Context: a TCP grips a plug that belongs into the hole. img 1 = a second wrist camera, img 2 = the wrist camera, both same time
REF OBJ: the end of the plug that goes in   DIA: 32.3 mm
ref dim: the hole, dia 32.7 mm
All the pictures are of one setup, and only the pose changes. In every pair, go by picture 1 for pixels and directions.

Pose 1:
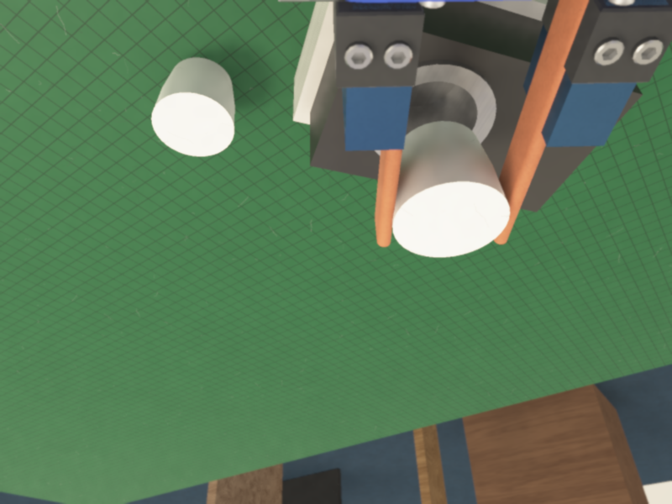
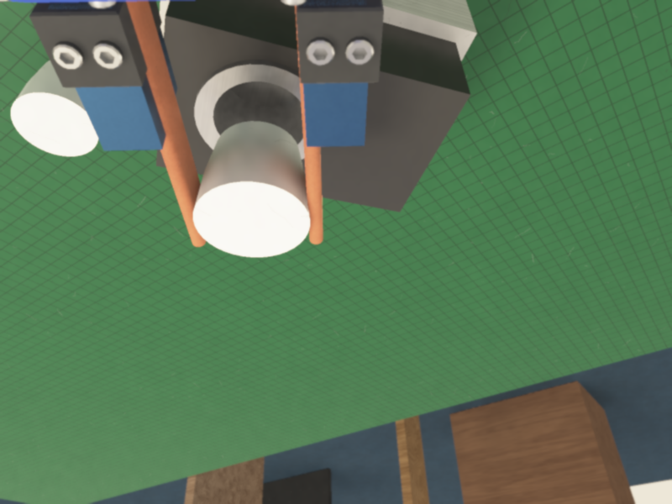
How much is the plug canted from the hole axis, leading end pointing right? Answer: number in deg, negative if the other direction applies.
0
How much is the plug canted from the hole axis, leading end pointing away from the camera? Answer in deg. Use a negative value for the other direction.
0
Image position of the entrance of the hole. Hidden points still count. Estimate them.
(429, 121)
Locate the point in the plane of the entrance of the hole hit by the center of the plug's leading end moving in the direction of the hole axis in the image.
(429, 121)
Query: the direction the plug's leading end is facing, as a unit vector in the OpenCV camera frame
[-0.03, -0.80, 0.60]

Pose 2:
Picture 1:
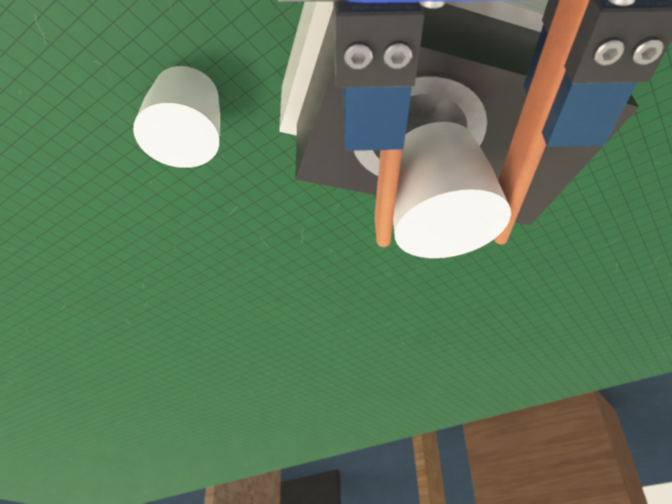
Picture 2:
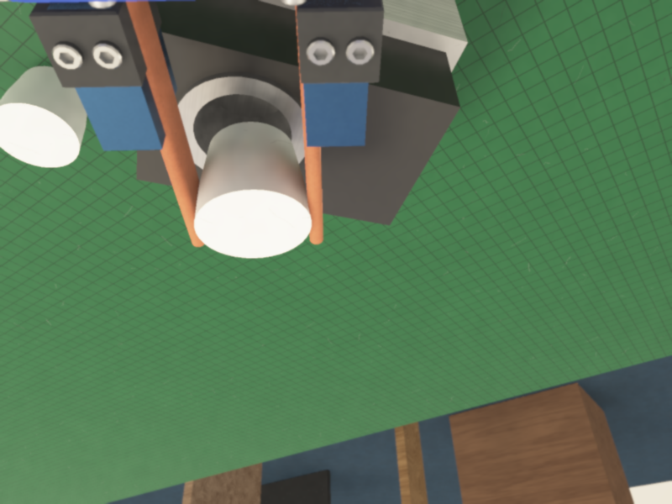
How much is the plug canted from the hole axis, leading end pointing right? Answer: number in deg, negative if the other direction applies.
-3
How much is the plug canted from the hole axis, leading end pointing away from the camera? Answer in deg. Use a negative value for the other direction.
-5
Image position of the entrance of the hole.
(418, 134)
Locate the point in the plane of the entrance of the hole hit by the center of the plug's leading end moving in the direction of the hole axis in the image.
(428, 134)
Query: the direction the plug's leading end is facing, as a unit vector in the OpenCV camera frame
[-0.10, -0.84, 0.53]

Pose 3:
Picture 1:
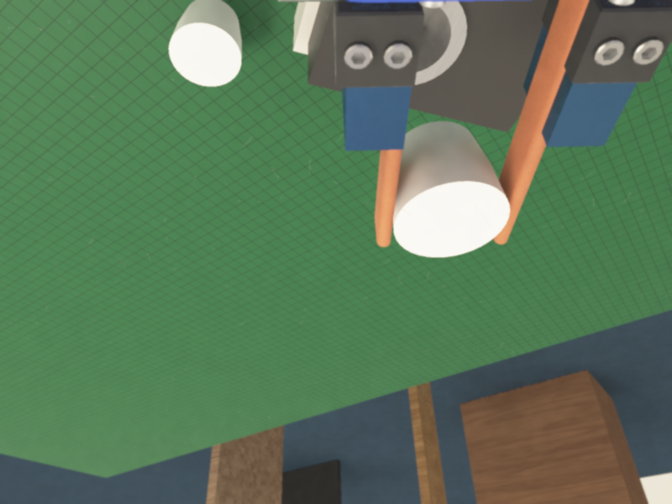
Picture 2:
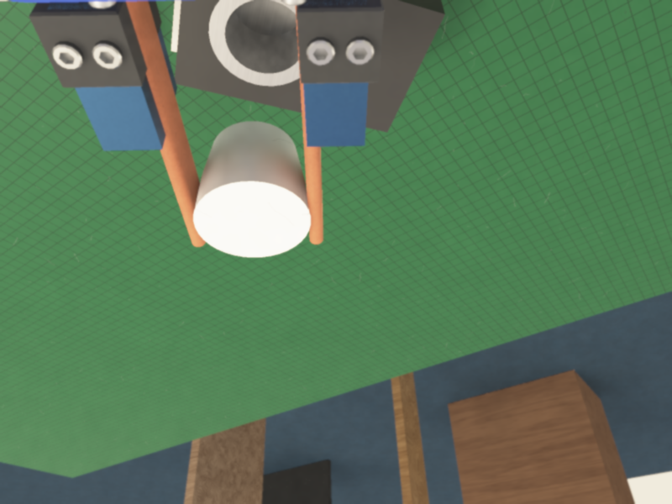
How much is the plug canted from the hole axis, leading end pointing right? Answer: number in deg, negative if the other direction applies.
-2
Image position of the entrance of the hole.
(410, 38)
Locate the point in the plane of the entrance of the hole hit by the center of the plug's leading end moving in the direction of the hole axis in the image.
(410, 38)
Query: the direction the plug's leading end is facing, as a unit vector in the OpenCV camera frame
[-0.07, -0.80, 0.60]

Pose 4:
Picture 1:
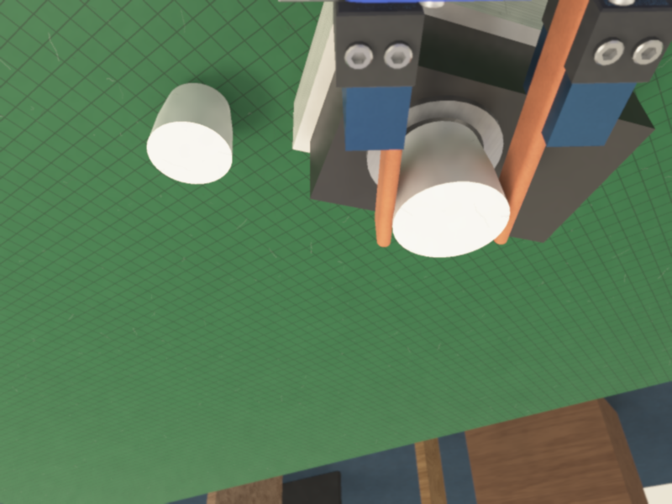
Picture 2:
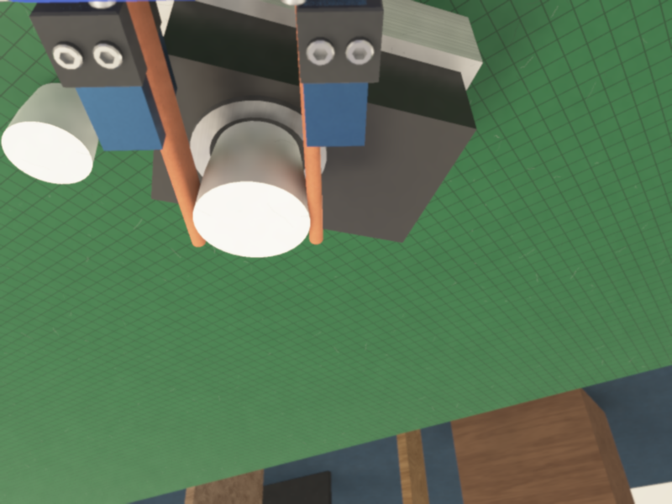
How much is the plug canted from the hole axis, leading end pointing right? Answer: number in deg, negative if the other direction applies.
0
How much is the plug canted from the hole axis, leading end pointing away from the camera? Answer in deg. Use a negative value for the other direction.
0
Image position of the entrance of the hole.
(434, 156)
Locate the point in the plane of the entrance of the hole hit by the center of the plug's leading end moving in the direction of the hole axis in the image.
(435, 150)
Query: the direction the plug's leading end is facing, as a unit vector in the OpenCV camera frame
[-0.03, -0.80, 0.60]
